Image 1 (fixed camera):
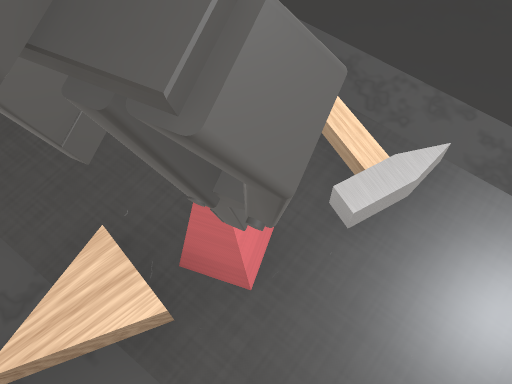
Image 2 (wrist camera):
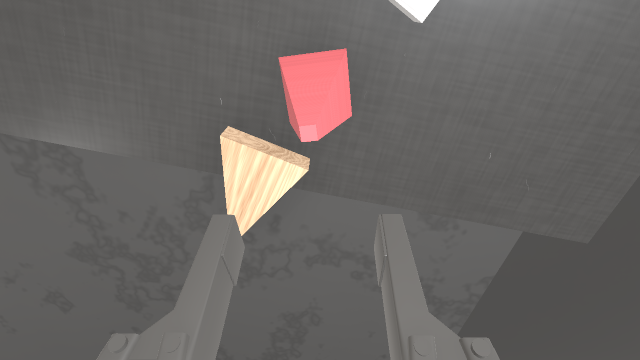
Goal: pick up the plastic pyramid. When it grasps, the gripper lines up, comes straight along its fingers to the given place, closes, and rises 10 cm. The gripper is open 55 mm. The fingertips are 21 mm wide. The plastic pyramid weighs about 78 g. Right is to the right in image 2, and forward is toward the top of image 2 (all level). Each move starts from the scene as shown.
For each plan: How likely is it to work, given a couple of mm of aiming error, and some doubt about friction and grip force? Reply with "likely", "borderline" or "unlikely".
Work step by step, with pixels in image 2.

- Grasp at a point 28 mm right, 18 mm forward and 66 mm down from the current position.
Open fingertips: (315, 133) and (414, 132)
Their height above the table: 66 mm
Way in: a finger hits the plastic pyramid at (300, 140).
Answer: unlikely

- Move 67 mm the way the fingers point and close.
Open fingertips: (264, 135) and (363, 134)
Their height above the table: 68 mm
Way in: clear.
The fingers overlap it by 19 mm from their tips.
Width at the pads: 18 mm
Once gripped, the pads press on it about 15° from head-on.
Weight: about 78 g
Center of mass: (314, 97)
The pads can hold that.
Answer: likely

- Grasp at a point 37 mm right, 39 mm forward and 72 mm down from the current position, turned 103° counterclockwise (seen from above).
Open fingertips: (373, 40) and (389, 139)
Their height above the table: 61 mm
Way in: clear.
Between the pads: nothing. They close 19 mm to the side of it.
Answer: unlikely

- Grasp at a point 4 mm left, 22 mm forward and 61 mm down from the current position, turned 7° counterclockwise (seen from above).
Open fingertips: (256, 135) and (357, 122)
Their height above the table: 71 mm
Way in: clear.
The fingers overlap it by 23 mm from their tips.
Width at the pads: 17 mm
Once gripped, the pads press on it about 15° from head-on.
Weight: about 78 g
Center of mass: (314, 97)
The pads can hold that.
Answer: likely

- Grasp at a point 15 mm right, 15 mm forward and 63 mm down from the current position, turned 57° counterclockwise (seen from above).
Open fingertips: (315, 177) and (370, 97)
Their height above the table: 70 mm
Way in: clear.
The fingers overlap it by 3 mm from their tips.
They meet a corner or a slope.
That's too steep for friction to hold.
Answer: unlikely

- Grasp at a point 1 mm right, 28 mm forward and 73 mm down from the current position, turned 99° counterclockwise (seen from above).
Open fingertips: (307, 60) and (325, 155)
Their height above the table: 60 mm
Way in: clear.
The fingers overlap it by 35 mm from their tips.
Width at the pads: 23 mm
Once gripped, the pads press on it about 15° from head-on.
Weight: about 78 g
Center of mass: (314, 97)
The pads can hold that.
Answer: likely
